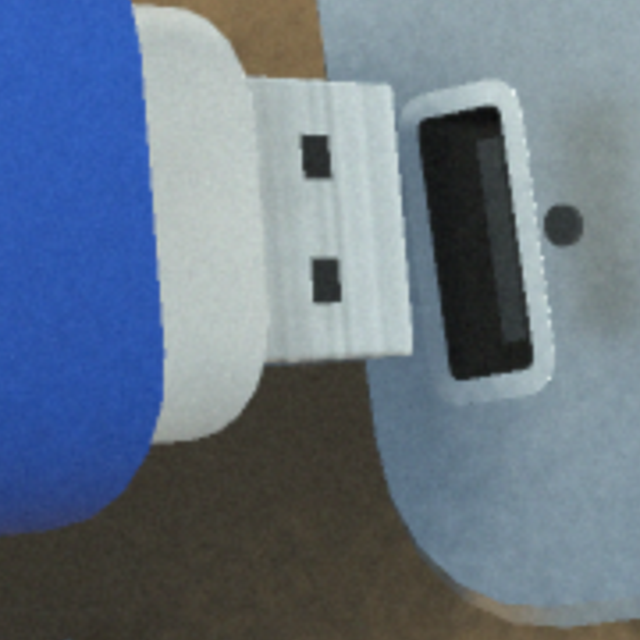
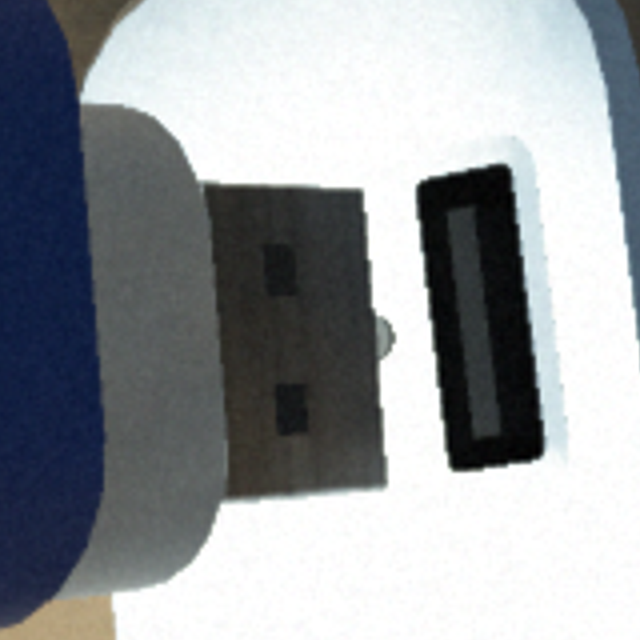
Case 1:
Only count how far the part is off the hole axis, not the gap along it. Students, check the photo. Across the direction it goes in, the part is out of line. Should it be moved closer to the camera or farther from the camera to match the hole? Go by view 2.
Closer

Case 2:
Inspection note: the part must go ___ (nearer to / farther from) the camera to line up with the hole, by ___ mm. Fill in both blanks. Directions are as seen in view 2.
Nearer to, 0.7 mm

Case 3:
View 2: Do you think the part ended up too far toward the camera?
No

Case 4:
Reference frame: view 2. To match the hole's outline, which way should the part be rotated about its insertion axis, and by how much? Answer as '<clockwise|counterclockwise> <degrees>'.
counterclockwise 3

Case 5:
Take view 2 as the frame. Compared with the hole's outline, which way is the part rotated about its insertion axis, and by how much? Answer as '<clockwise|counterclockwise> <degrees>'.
clockwise 3

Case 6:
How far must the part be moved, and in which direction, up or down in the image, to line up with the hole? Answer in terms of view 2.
1.0 mm up
